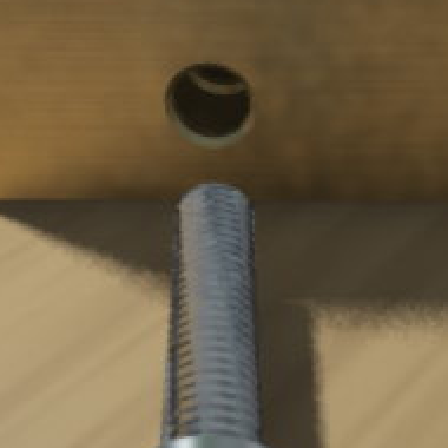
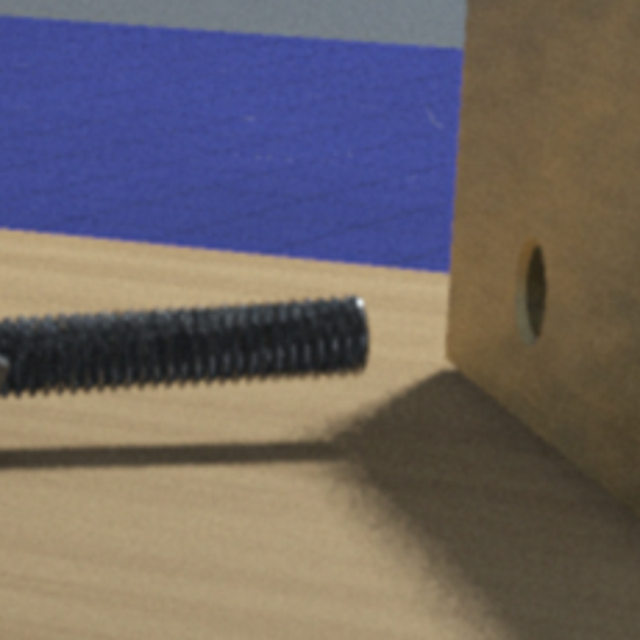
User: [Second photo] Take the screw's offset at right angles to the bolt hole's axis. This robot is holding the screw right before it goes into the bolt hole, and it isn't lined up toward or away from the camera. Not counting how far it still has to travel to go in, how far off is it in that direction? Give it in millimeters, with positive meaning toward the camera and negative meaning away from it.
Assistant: +1.3 mm
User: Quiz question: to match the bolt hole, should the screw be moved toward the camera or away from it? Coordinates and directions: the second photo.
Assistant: Away from it
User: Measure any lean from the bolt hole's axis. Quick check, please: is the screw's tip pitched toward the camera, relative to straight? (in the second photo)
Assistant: No
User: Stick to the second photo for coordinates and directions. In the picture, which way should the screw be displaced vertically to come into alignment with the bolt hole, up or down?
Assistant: Up
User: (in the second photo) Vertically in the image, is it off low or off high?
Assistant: Low
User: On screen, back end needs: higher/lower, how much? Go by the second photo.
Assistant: Higher, 3°
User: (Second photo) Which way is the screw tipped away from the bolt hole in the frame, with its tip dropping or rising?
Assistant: rising
